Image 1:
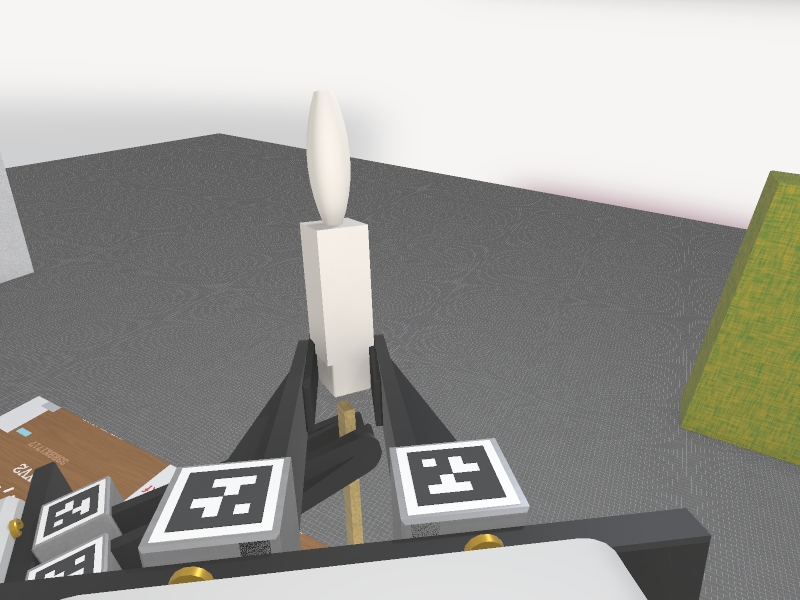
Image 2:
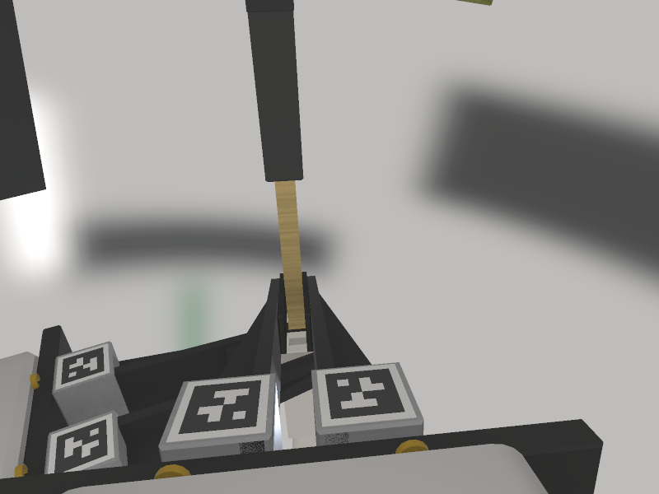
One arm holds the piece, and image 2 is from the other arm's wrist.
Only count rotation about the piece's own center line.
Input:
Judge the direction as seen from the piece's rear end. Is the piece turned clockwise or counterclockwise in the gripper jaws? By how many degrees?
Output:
counterclockwise, 20.8°

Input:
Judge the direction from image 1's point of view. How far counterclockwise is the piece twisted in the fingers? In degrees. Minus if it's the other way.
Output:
20.8
